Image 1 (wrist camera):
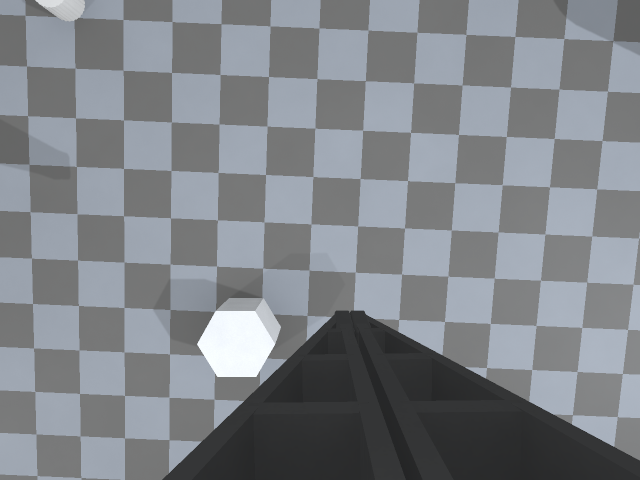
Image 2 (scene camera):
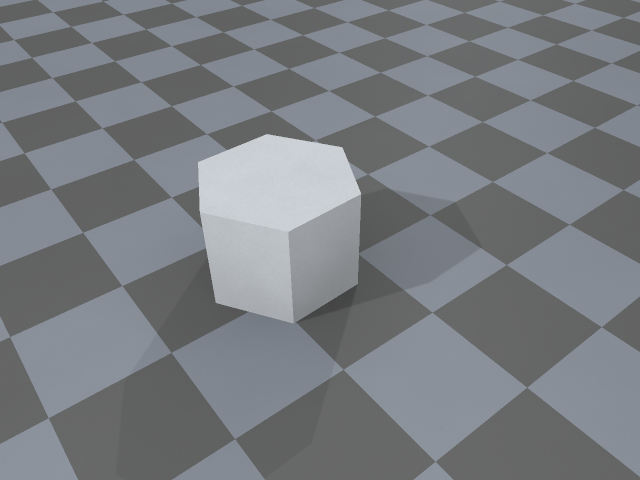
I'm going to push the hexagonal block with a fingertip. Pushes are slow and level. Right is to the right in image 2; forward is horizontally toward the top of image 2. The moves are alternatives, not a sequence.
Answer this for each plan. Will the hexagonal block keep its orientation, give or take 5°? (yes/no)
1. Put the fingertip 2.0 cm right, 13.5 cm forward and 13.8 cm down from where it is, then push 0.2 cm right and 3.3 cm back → yes
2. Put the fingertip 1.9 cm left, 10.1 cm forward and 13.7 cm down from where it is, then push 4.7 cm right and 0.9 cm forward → no
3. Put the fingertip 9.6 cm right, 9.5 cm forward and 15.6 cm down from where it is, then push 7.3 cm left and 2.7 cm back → no
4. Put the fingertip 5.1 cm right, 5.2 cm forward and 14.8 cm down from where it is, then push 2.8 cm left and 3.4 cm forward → yes
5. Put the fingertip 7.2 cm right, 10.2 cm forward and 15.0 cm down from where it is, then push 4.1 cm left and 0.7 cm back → no
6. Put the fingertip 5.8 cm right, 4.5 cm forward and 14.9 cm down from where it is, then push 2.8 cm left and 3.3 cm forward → yes
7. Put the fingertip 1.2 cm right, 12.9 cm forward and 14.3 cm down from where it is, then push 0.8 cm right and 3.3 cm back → yes
